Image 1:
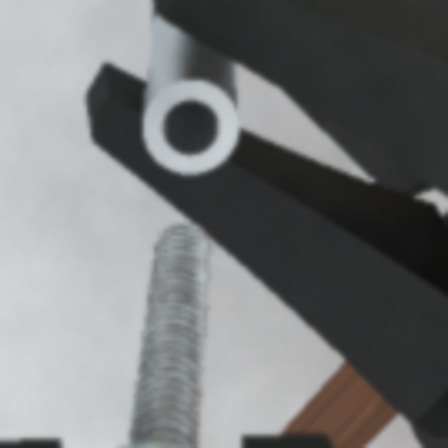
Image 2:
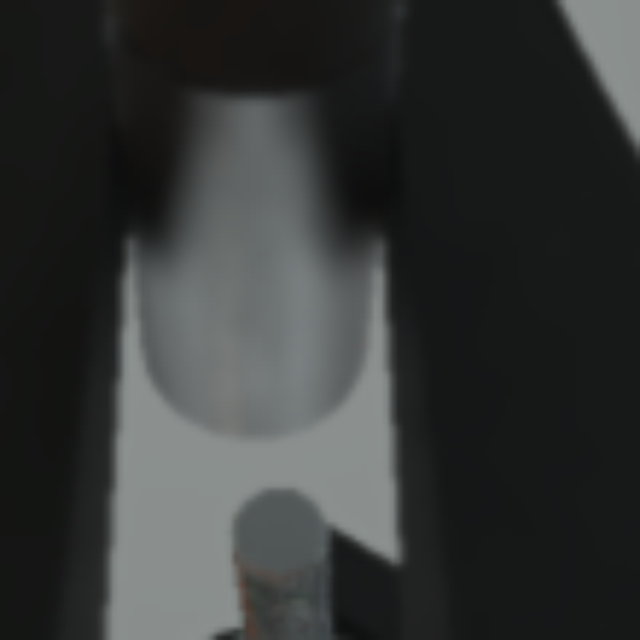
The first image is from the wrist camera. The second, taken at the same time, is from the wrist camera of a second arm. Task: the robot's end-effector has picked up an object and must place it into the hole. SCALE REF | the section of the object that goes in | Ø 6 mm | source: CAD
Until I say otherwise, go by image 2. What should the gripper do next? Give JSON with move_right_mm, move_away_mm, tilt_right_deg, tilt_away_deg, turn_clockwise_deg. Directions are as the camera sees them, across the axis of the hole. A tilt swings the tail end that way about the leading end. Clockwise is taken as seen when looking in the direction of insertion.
{"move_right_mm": -1.5, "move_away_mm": 0.1, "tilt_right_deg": -2, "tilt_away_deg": -2, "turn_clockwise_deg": 0}
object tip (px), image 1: (183, 246)
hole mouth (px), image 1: (190, 128)
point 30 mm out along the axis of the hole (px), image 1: (189, 265)
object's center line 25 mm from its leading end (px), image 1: (167, 402)
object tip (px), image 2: (279, 531)
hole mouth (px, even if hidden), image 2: (254, 335)
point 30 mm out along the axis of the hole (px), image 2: (254, 565)
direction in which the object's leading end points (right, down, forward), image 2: [-0.05, -0.56, -0.83]
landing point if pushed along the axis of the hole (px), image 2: (284, 338)
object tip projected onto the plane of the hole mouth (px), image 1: (185, 139)
